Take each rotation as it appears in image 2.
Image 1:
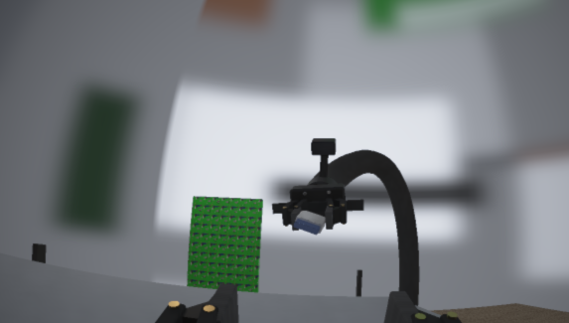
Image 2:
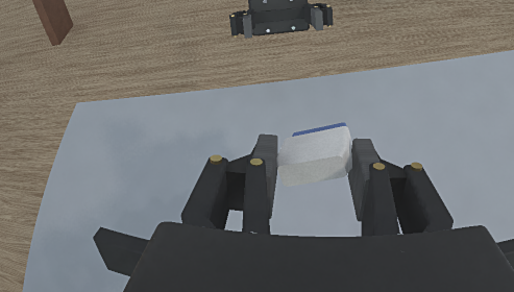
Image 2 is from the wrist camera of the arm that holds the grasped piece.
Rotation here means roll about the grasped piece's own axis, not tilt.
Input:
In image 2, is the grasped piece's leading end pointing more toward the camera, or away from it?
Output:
Away

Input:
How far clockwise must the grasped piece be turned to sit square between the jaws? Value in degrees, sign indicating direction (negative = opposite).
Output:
19
